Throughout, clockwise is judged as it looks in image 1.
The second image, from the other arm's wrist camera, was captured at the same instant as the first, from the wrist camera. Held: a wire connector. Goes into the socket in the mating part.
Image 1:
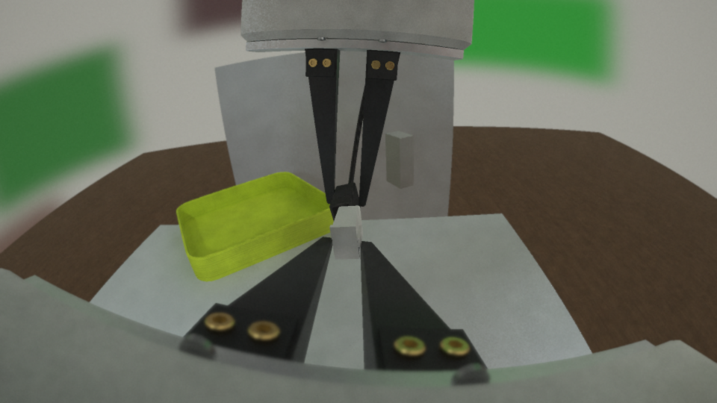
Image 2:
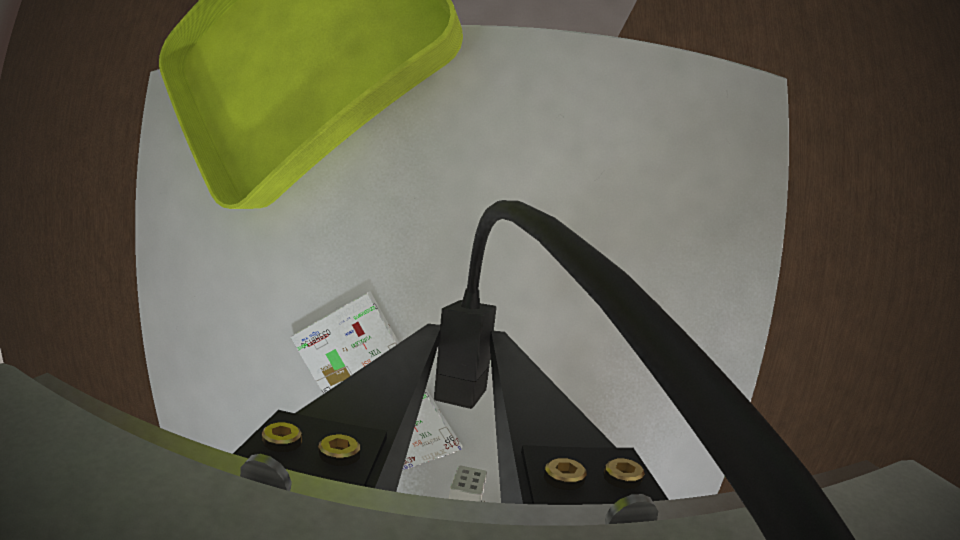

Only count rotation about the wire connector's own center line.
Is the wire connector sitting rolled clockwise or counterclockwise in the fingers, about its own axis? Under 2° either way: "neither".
Counterclockwise
